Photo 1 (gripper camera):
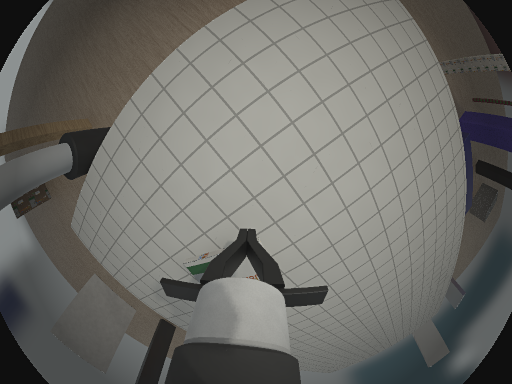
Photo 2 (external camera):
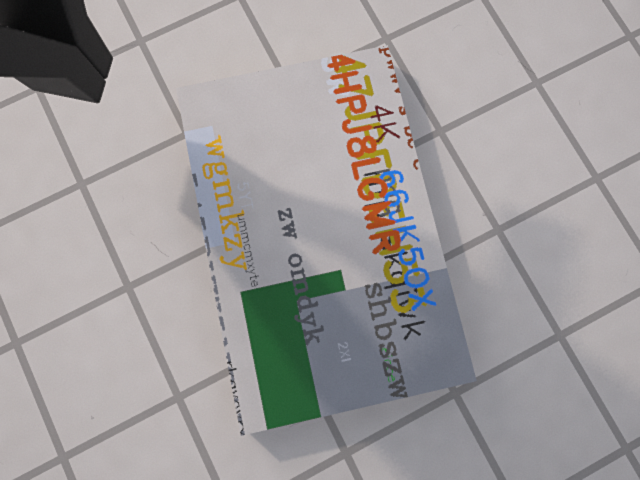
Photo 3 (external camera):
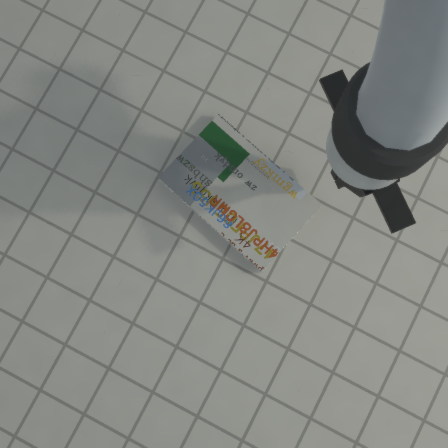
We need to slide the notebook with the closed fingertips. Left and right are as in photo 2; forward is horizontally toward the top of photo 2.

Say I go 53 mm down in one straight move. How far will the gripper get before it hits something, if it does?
About 38 mm
